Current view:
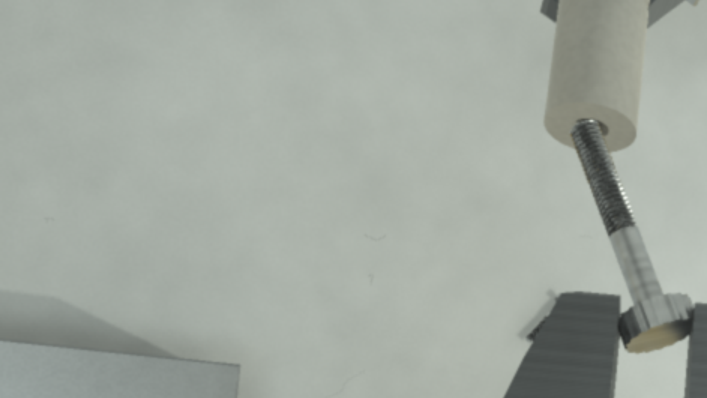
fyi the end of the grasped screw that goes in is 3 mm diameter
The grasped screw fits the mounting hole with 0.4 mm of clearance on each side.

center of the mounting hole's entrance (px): (590, 128)
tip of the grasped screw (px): (584, 128)
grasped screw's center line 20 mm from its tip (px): (654, 315)
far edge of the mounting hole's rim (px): (589, 138)
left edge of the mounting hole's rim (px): (572, 125)
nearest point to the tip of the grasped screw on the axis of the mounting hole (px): (586, 164)
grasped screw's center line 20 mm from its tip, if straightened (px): (561, 323)
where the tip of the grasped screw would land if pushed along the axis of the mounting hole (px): (588, 90)
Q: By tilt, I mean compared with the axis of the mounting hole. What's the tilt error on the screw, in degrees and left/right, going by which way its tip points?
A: 24° left
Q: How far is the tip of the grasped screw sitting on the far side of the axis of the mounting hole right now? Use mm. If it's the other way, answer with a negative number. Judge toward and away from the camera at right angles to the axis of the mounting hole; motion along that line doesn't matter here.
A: -6.8
